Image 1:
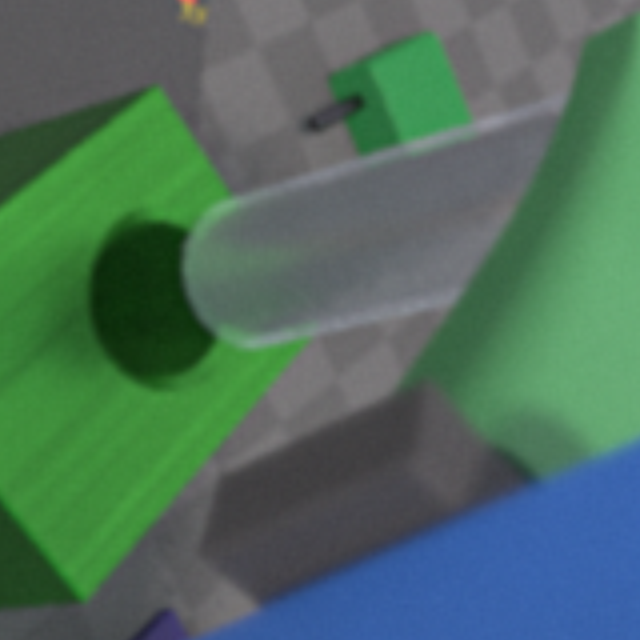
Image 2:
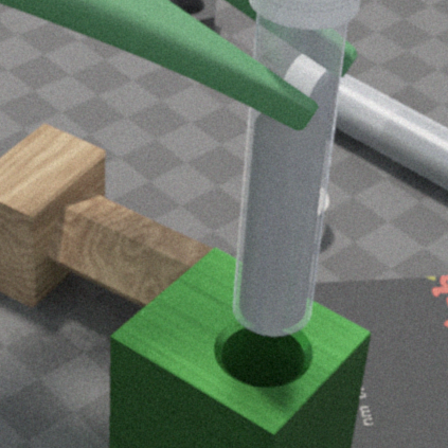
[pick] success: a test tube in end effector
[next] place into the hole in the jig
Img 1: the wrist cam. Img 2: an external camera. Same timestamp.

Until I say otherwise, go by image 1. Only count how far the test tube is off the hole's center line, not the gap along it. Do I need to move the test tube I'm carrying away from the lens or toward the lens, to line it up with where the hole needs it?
I need to move it toward the lens.

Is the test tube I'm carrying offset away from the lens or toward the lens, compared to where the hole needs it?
It's offset away from the lens.

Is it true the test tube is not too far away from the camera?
No

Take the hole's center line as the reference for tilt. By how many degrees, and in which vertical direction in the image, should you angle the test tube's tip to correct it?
1.7° up

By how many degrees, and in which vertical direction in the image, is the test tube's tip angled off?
1.7° down

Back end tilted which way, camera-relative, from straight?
Toward the camera.

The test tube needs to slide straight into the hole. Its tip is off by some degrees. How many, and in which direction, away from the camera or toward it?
3.5 degrees, away from the camera.

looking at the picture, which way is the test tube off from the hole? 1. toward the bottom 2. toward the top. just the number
2

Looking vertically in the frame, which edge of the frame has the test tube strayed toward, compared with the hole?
The top edge

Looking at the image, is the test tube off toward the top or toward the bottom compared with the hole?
It's off toward the top of the image.
